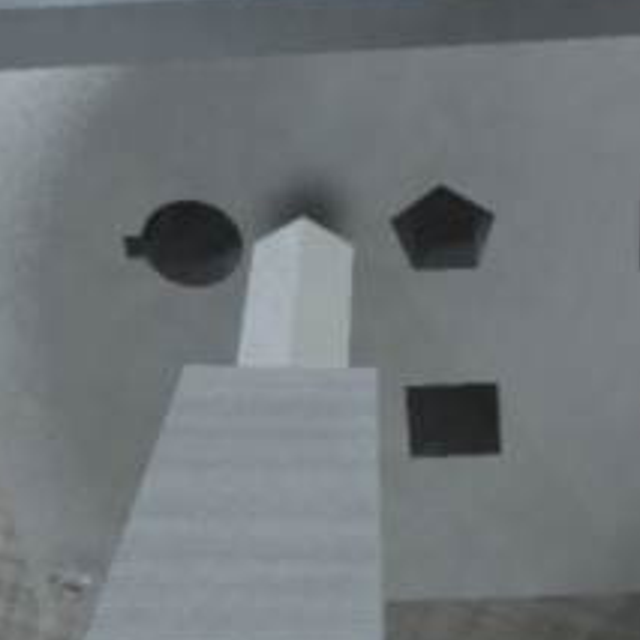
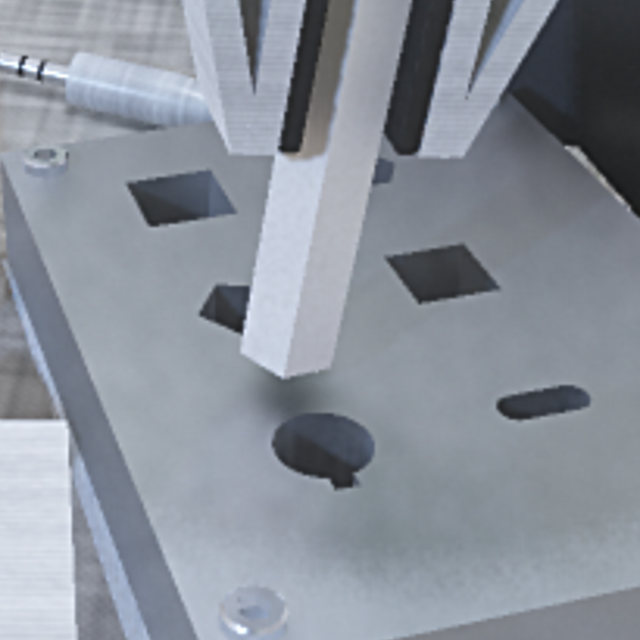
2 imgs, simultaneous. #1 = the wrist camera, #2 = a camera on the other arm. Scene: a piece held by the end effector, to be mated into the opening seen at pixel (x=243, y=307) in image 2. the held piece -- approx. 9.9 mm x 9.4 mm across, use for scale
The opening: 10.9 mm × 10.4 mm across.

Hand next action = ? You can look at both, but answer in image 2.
Tilt the piece's rear end 7 degrees to the left and 3 degrees nearer to the camera, pivoting on its tip. Turn it 5 degrees anticlockwise, as seen from its rear end. Shift the piece 5.0 mm to the left and 13.3 mm further from the camera. Then slide it straight in.
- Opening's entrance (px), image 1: (443, 232)
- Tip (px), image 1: (303, 257)
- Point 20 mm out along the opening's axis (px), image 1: (447, 346)
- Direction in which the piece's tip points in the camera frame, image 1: [-0.01, -0.60, 0.80]
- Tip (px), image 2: (286, 351)
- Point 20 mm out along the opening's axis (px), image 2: (248, 159)
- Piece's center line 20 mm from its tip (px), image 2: (318, 191)
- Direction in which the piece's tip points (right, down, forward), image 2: [-0.09, 0.82, 0.56]
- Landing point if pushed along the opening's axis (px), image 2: (284, 377)
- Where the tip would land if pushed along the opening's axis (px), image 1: (306, 239)
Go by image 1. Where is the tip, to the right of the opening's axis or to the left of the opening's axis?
Left
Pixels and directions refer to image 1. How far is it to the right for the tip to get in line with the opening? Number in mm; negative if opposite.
14.1
